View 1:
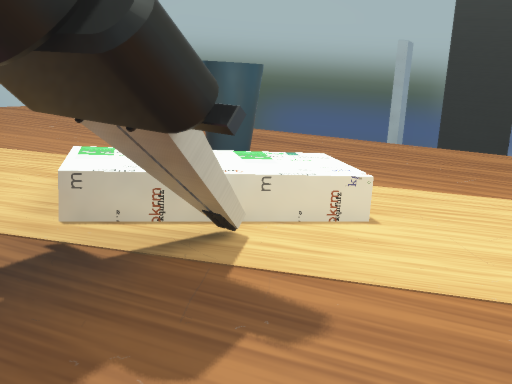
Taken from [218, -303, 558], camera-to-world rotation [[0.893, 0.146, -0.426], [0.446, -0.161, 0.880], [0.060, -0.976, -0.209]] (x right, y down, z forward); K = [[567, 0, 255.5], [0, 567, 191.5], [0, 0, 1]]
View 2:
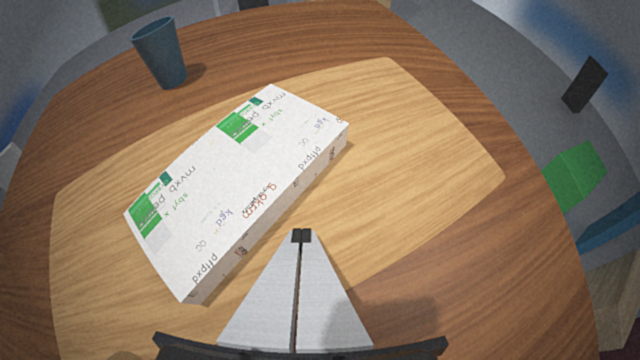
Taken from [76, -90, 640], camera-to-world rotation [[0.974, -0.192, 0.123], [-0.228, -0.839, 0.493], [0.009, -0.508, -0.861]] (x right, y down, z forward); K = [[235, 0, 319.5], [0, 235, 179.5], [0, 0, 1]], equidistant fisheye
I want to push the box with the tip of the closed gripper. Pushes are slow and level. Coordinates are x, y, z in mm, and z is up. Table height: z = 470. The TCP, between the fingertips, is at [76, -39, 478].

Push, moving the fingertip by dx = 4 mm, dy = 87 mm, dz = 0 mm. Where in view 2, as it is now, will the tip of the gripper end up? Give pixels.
[288, 141]

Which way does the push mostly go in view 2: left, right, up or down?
up

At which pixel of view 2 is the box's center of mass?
[234, 177]

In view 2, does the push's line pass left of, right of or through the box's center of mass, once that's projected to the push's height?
Right of it

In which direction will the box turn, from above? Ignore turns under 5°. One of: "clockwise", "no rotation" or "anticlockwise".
anticlockwise

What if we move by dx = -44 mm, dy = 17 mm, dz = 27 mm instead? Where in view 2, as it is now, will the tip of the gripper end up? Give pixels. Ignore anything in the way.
[228, 210]

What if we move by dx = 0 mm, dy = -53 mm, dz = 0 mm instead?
[319, 308]

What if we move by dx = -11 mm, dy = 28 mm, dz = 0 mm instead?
[281, 203]
